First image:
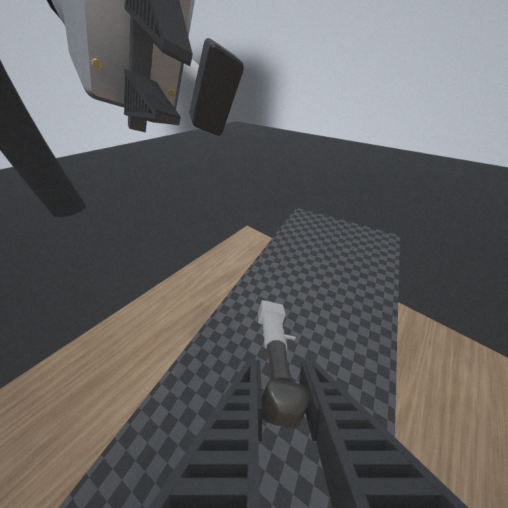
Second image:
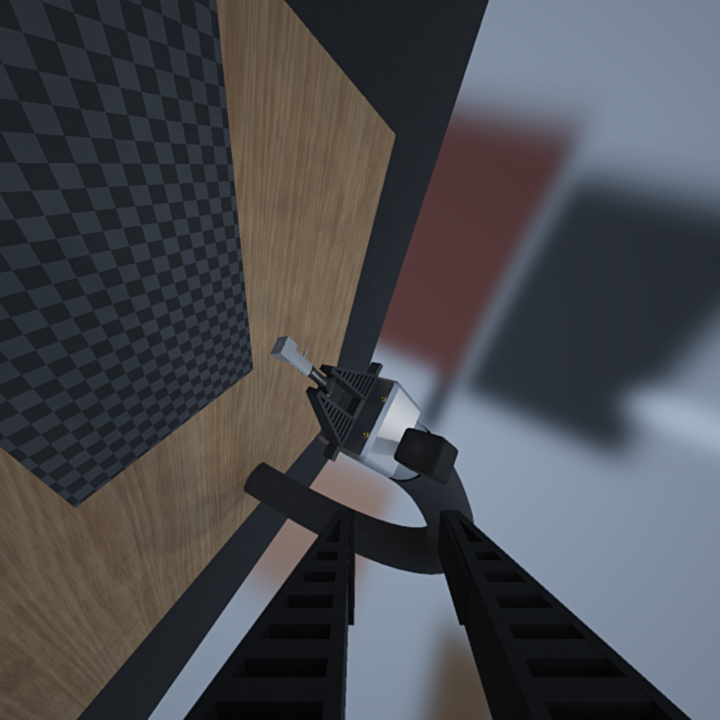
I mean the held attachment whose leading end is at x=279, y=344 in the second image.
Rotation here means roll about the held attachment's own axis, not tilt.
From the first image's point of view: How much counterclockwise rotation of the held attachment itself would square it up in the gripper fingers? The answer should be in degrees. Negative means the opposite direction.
14.4
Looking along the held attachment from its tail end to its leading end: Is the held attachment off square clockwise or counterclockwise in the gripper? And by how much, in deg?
clockwise, 14.4°
